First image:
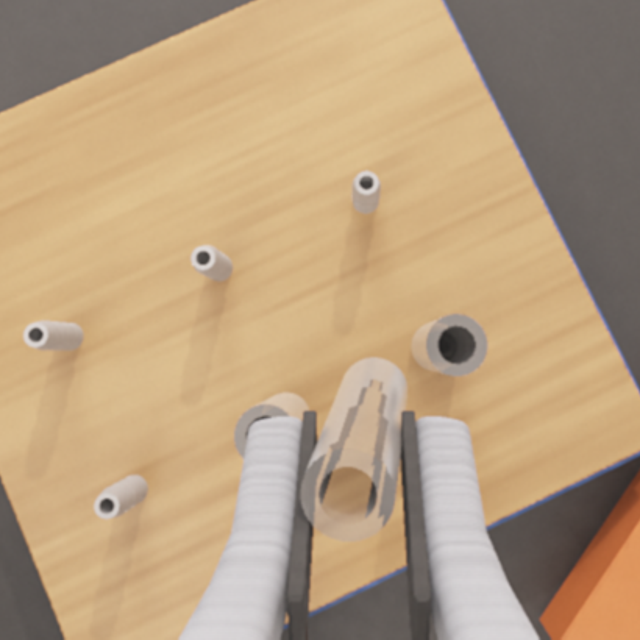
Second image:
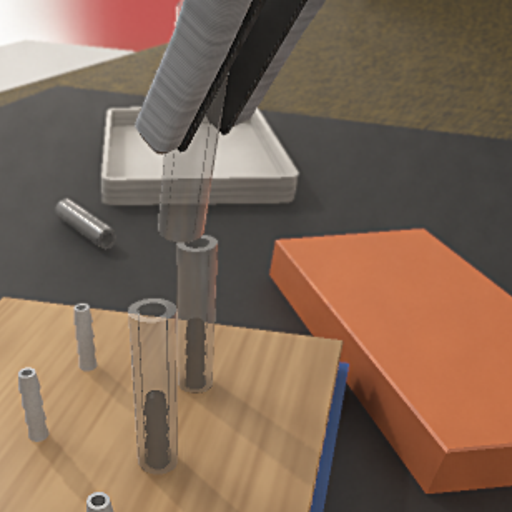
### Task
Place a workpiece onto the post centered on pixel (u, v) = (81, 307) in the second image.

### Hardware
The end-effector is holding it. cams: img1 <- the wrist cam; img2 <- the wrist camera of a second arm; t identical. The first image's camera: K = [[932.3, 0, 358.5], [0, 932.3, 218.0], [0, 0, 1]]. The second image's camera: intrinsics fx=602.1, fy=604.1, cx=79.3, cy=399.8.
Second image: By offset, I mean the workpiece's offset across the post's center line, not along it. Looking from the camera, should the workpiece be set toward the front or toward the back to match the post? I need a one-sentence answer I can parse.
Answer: It should be set toward the back.
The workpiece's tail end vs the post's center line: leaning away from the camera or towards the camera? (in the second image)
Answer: Towards
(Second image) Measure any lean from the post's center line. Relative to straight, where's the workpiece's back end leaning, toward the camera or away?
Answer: It's leaning toward the camera.
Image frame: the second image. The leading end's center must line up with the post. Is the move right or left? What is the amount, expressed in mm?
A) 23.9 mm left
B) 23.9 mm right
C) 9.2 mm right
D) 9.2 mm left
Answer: A
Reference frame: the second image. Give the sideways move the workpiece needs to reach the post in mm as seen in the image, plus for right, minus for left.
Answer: -23.9 mm
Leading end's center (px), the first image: [374, 389]
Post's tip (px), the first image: [366, 182]
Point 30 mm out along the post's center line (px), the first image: [368, 144]
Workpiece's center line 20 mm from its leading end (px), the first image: [363, 433]
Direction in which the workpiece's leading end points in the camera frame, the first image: [0.08, -0.07, 0.99]
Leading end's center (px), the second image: [180, 230]
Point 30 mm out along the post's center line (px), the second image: [68, 195]
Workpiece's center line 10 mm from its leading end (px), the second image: [186, 184]
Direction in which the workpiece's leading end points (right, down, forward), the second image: [0.02, 0.64, 0.77]
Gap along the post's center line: 29.4 mm
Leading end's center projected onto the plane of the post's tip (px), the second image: [181, 352]
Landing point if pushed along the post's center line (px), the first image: [371, 383]
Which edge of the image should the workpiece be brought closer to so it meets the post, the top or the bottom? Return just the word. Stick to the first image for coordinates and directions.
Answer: top
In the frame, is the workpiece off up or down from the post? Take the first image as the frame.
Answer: down
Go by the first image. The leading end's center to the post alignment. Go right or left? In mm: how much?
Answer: 0.8 mm left
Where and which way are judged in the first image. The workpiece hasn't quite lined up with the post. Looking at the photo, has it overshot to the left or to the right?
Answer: It has overshot to the right.
